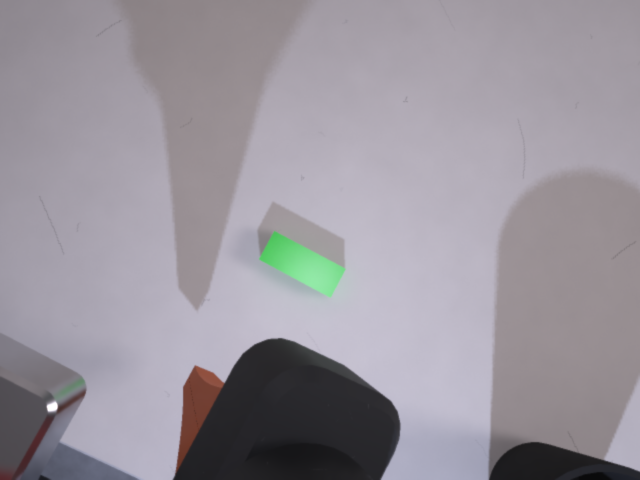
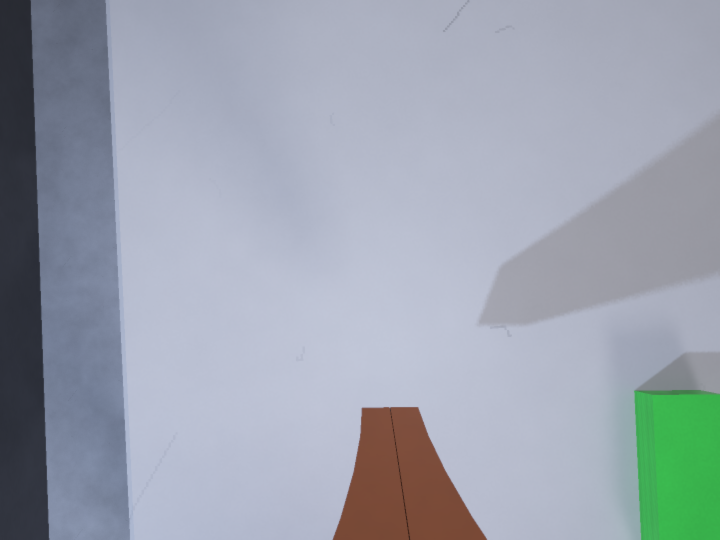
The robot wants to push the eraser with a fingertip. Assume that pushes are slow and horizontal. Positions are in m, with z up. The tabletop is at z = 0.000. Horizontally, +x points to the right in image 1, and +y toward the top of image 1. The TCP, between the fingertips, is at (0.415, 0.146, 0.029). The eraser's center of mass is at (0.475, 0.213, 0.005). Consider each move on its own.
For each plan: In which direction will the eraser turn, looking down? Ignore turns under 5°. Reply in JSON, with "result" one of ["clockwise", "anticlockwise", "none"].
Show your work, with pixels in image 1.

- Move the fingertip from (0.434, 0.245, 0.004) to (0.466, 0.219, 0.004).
Center of mass: (302, 264)
Path: (238, 213) to (289, 254)
The line of the push goes through the center of mass.
That leaves almost no lever to turn it.
Answer: {"result": "none"}

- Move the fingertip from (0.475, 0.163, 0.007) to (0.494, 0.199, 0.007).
Center of mass: (302, 264)
Path: (302, 345) to (333, 286)
Looking along the push, its line passes 0.024 m right of the center of mass.
Pushing on the right turns it counterclockwise.
Answer: {"result": "anticlockwise"}

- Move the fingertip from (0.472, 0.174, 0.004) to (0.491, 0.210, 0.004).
Center of mass: (302, 264)
Path: (298, 326) to (328, 269)
Looking along the push, its line passes 0.016 m right of the center of mass.
Pushing on the right turns it counterclockwise.
Answer: {"result": "anticlockwise"}

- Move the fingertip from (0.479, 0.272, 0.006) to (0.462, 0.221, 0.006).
Center of mass: (302, 264)
Path: (310, 171) to (282, 252)
Looking along the push, its line passes 0.015 m right of the center of mass.
Pushing on the right turns it counterclockwise.
Answer: {"result": "anticlockwise"}

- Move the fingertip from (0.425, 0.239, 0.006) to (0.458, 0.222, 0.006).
Center of mass: (302, 264)
Path: (223, 222) to (275, 250)
The line of the push goes through the center of mass.
That leaves almost no lever to turn it.
Answer: {"result": "none"}
